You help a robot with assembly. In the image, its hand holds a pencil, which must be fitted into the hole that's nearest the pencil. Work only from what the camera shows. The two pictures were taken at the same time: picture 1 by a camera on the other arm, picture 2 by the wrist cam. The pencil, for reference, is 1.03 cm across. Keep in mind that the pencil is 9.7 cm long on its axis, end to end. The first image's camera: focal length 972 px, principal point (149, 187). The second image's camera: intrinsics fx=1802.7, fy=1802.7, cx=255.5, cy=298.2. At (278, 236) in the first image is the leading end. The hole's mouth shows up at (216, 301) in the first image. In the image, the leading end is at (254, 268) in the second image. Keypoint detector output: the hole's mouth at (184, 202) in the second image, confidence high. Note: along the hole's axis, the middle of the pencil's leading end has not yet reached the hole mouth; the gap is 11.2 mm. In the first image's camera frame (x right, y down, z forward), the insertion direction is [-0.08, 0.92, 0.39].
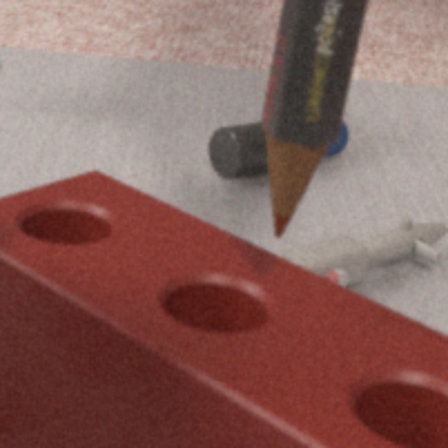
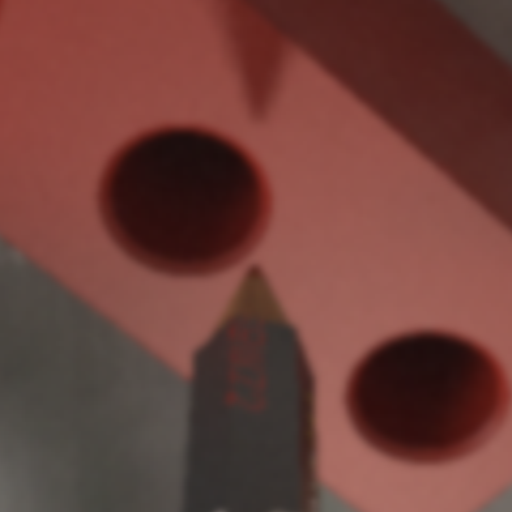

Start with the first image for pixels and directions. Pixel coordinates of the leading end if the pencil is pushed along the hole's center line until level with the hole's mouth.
(267, 307)

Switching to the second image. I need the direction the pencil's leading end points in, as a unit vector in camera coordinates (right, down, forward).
[0.01, -0.53, 0.85]

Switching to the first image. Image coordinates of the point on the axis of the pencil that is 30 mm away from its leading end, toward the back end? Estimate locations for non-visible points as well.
(321, 21)

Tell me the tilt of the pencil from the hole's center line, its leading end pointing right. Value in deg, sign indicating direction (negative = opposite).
-3

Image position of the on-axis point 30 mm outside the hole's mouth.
(241, 99)

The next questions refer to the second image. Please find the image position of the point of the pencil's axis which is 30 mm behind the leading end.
(252, 476)

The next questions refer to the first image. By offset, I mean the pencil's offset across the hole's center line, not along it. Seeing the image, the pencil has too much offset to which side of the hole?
The right

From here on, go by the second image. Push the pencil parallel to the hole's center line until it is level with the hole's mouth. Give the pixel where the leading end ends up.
(261, 207)
